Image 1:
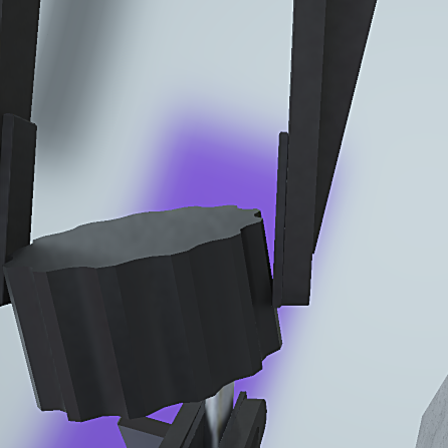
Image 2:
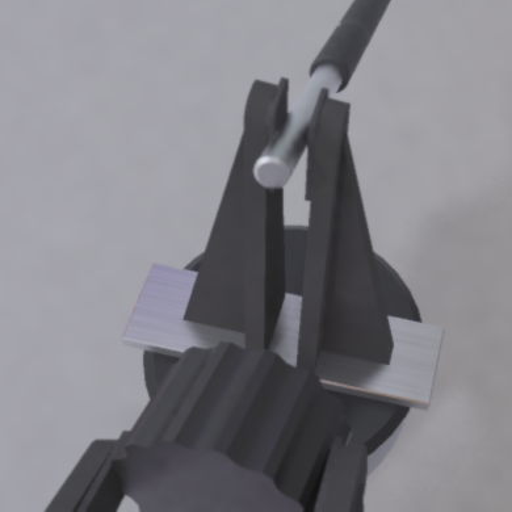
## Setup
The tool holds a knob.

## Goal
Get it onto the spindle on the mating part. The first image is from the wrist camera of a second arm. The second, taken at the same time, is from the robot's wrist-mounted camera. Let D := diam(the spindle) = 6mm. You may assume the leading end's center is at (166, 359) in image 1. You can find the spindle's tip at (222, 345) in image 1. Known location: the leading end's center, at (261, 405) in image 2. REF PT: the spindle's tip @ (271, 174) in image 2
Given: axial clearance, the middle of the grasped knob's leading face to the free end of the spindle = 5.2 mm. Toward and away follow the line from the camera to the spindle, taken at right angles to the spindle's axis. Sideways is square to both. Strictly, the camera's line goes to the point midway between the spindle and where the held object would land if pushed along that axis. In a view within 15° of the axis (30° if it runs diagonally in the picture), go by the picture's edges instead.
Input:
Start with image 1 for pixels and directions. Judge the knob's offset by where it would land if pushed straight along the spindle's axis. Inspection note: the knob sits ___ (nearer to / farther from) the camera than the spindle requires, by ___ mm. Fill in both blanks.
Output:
Nearer to, 44 mm
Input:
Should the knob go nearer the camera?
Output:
No
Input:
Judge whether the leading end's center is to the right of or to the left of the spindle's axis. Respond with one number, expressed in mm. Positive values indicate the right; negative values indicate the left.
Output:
-9
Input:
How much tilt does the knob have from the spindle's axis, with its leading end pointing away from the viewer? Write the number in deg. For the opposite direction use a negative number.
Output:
12.2
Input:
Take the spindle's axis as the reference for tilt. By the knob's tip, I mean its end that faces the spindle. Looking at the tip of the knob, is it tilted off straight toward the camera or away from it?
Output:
Away
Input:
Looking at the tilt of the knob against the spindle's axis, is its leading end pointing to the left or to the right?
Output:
right
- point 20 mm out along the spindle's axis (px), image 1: (226, 254)
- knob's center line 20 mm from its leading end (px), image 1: (141, 233)
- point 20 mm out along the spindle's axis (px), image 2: (235, 234)
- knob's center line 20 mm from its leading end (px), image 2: (211, 502)
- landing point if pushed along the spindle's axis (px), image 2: (268, 386)
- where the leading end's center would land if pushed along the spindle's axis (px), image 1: (164, 394)
